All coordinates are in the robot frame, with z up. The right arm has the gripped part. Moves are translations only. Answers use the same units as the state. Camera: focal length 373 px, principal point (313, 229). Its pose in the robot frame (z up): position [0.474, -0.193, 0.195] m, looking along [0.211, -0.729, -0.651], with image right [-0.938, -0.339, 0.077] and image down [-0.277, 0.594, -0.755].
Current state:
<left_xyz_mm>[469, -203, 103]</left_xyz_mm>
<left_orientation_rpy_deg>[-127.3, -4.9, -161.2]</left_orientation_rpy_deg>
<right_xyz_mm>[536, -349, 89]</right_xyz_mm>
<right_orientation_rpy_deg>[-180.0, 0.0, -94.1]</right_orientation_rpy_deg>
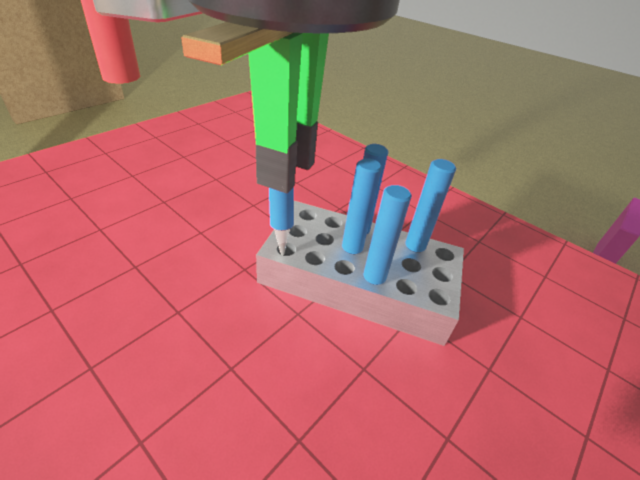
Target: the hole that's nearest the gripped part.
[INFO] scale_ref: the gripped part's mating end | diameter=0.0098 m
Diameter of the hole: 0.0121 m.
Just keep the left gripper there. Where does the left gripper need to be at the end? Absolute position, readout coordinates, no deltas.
[469, -203, 103]

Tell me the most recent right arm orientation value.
[-180.0, 0.0, -94.1]

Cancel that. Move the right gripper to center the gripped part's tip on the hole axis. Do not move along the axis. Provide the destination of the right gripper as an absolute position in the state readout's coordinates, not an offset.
[536, -354, 89]
